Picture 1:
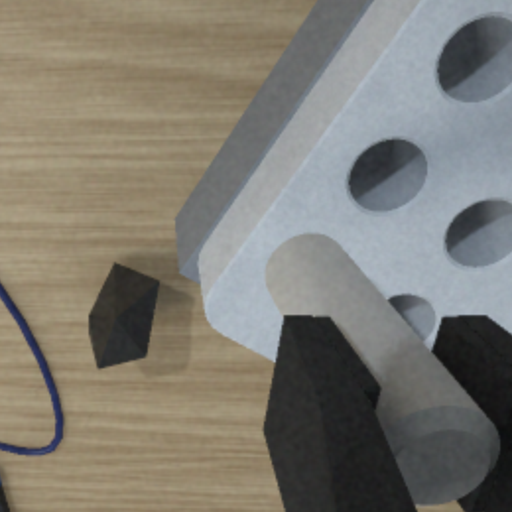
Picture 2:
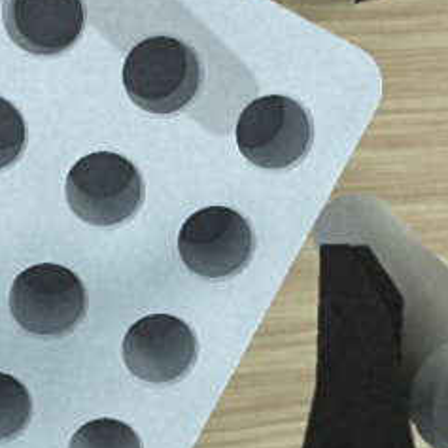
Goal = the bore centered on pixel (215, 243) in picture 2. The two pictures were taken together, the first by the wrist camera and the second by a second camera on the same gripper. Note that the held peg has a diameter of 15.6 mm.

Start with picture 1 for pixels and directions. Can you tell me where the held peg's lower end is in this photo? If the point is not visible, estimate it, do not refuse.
[302, 267]
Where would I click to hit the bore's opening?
[388, 177]
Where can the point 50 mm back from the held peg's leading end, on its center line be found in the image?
[399, 409]
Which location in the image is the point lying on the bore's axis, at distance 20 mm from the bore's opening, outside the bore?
[417, 208]
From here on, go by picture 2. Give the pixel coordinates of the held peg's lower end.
[352, 230]
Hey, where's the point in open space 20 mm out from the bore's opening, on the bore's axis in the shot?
[230, 273]
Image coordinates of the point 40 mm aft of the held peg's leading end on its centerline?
[420, 320]
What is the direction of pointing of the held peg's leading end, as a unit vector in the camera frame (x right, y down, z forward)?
[-0.04, -0.20, 0.98]
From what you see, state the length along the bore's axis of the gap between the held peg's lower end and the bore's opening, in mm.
28 mm
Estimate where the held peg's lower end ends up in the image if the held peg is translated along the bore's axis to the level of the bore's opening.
[313, 195]
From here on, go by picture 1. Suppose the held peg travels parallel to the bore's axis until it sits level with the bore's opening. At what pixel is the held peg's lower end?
[280, 217]
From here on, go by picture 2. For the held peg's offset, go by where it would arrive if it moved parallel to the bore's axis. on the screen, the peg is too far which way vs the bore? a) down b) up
b
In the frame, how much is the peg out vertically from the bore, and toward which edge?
10 mm, toward the top edge
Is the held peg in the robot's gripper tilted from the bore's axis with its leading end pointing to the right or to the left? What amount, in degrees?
right, 4°
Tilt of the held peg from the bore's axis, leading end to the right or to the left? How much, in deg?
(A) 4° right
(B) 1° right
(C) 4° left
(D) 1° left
A
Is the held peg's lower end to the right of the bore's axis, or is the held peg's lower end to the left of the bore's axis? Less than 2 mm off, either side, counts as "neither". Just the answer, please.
right
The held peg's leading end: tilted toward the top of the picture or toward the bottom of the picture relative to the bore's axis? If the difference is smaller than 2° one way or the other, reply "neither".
neither
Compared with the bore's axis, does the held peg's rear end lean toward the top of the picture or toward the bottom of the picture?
down
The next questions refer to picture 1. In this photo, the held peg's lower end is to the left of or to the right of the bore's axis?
left
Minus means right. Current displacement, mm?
21 mm
